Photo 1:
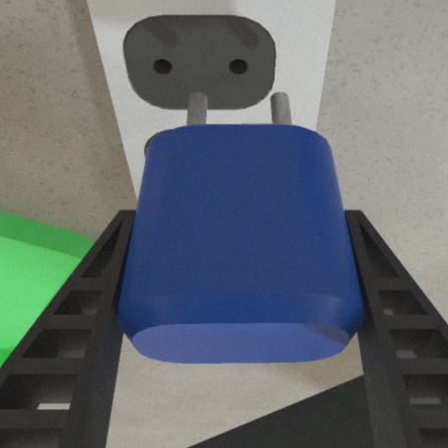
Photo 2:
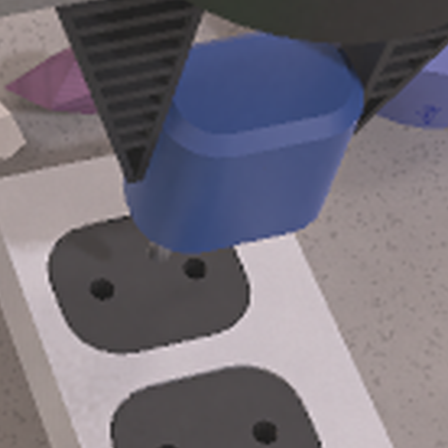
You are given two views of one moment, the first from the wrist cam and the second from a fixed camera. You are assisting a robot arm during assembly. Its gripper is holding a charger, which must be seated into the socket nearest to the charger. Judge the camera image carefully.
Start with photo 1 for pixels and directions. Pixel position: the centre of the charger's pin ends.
(238,97)
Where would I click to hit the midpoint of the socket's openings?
(200,66)
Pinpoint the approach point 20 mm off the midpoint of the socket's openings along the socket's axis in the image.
(193,124)
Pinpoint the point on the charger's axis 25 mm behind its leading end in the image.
(239,189)
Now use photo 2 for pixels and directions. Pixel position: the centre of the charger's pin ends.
(205,244)
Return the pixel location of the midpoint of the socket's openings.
(148,278)
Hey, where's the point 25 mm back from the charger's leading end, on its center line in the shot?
(230,169)
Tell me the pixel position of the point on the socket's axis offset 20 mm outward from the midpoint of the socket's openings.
(162,217)
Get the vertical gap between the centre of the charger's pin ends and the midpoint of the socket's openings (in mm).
9.8
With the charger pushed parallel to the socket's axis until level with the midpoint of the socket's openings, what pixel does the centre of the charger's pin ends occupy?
(198,273)
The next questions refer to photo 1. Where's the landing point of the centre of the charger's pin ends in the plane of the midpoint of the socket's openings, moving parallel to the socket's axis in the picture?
(238,70)
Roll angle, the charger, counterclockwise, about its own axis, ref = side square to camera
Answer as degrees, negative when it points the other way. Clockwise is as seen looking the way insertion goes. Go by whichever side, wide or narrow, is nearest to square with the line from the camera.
0
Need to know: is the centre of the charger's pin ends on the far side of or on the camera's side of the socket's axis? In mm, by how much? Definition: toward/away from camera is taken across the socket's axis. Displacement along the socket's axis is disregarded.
0.6 mm to the far side
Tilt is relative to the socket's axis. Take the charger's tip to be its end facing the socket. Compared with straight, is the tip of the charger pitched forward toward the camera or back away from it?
The tip is pitched forward toward the camera.
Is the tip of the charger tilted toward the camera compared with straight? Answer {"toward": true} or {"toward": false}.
{"toward": true}
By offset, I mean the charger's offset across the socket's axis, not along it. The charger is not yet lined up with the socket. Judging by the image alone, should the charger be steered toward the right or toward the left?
Toward the left
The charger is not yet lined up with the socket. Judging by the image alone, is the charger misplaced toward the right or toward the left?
Toward the right
